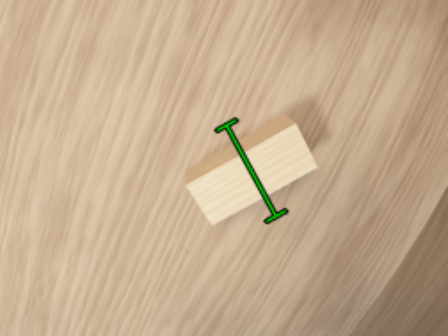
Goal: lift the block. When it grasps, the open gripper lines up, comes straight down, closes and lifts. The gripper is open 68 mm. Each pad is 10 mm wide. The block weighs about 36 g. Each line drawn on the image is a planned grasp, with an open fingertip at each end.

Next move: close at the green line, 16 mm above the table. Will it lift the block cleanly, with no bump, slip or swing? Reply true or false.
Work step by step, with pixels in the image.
Open fingertips: (226, 125) and (276, 216)
Way in: clear.
The fingers overlap it by 11 mm from their tips.
Width at the pads: 30 mm
Once gripped, the pads press on it head-on.
Weight: about 36 g
Center of mass: (249, 168), 1 mm horizontally from the middle of where it's gripped
The pads can hold that.
Answer: true
